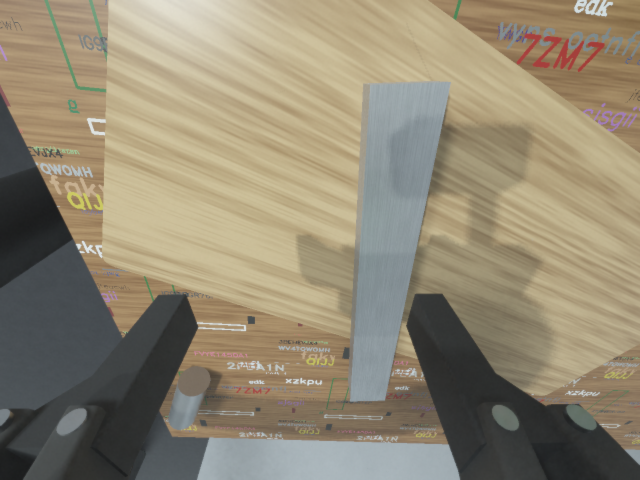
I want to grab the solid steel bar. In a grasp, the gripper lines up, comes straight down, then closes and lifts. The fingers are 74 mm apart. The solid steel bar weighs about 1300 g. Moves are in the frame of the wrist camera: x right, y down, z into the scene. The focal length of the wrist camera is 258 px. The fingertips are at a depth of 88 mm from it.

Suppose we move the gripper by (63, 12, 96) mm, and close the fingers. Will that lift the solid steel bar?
Yes.

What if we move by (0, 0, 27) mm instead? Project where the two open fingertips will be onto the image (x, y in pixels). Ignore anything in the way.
(222, 295) and (389, 294)

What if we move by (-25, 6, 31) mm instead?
(171, 306) and (332, 306)

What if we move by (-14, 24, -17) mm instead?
(113, 417) and (381, 415)

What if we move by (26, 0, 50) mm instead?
(288, 285) and (426, 285)

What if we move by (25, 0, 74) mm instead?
(291, 278) and (408, 278)

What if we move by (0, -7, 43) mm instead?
(234, 274) and (380, 273)

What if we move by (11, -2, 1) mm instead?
(225, 304) and (439, 303)
